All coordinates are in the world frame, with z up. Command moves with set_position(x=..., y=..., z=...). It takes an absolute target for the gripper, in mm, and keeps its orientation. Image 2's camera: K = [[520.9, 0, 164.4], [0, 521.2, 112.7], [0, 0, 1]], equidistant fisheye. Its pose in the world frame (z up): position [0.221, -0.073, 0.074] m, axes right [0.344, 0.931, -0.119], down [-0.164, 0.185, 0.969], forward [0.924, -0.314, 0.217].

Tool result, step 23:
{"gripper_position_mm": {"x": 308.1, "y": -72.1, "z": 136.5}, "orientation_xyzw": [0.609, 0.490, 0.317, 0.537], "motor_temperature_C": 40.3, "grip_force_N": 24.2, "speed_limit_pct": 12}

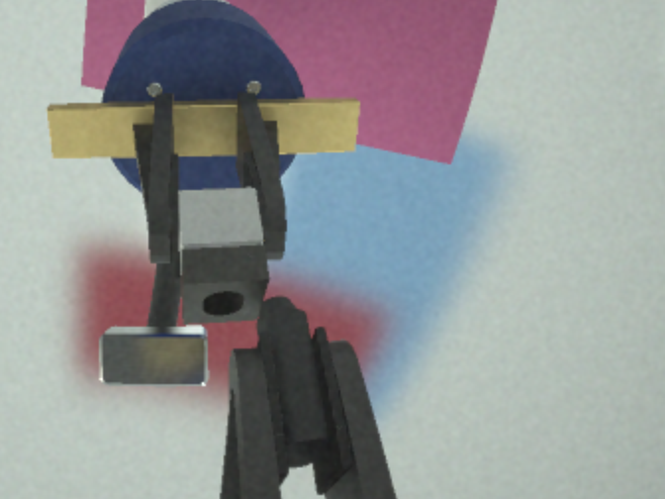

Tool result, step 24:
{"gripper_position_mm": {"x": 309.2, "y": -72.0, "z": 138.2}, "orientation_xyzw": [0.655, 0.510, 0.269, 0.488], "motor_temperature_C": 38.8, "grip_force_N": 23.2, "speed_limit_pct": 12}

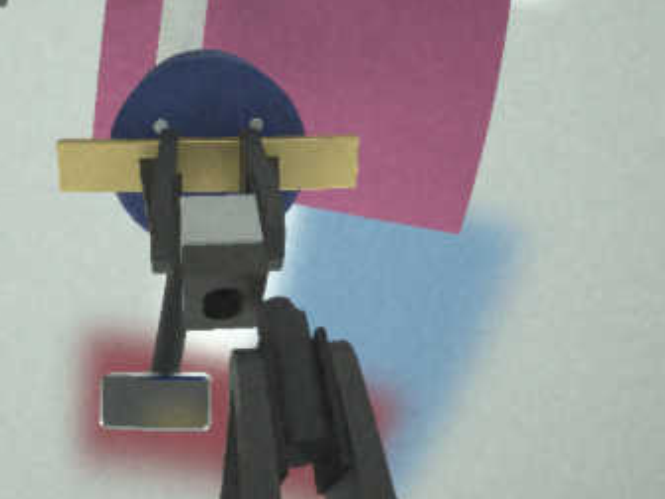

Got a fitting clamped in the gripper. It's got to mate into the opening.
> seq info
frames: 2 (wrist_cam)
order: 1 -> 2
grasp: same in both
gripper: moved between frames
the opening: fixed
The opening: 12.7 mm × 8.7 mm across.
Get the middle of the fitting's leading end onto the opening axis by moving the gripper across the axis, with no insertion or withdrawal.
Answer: set_position(x=304.4, y=-82.6, z=137.7)
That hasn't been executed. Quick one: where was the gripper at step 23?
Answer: {"x": 308.1, "y": -72.1, "z": 136.5}
